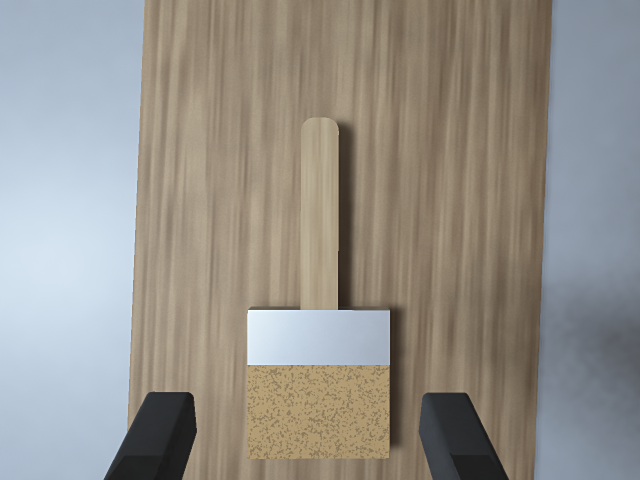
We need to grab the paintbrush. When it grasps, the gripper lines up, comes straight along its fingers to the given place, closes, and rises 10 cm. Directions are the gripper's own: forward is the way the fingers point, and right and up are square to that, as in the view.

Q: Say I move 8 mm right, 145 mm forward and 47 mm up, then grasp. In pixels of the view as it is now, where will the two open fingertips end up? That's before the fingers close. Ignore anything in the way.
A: (278, 117) and (378, 118)

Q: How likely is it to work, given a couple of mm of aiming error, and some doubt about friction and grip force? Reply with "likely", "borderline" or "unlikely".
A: unlikely
